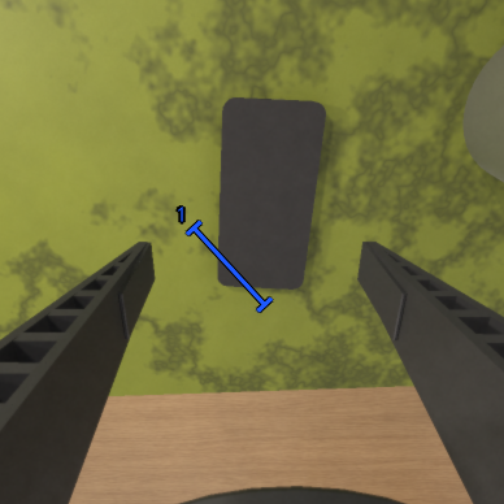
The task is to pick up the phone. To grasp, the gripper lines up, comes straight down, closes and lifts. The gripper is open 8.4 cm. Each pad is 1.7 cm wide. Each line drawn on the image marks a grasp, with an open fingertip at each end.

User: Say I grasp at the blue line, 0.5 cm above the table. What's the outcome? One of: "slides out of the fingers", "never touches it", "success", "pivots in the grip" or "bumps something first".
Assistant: slides out of the fingers
